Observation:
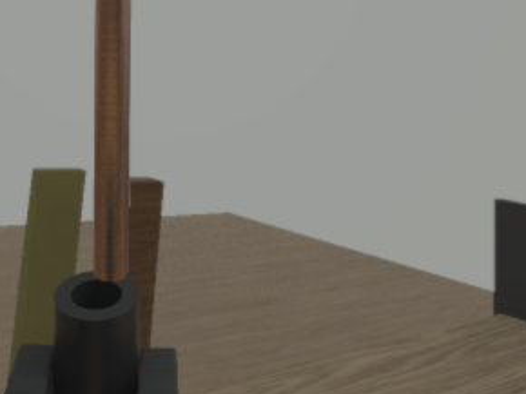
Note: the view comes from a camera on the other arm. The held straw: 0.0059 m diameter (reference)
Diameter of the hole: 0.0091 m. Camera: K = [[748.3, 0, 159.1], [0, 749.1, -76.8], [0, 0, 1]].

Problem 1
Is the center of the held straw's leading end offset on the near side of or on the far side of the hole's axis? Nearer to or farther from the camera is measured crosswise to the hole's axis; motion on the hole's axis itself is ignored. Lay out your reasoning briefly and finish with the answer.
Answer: Tip at (111, 271), hole at (96, 294)
Gap along the axis ≈ 8.1 mm
Pushed straight in, it lands at (110, 317)
Its miss has a component of 24.2 px to the near side
Scale that way ≈ 3.48 px/mm
Offset = 24.2 / 3.48 = 7.0 mm
So: near side
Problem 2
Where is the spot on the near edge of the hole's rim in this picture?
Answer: (96, 309)
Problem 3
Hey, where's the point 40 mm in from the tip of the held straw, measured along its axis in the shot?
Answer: (112, 36)
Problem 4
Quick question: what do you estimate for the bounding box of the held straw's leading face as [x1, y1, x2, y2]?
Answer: [93, 262, 128, 281]
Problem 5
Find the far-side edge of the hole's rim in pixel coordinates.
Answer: (96, 279)
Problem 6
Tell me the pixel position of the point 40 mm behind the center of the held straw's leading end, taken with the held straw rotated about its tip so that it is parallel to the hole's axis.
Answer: (112, 36)
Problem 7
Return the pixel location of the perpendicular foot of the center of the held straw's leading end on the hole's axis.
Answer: (96, 250)
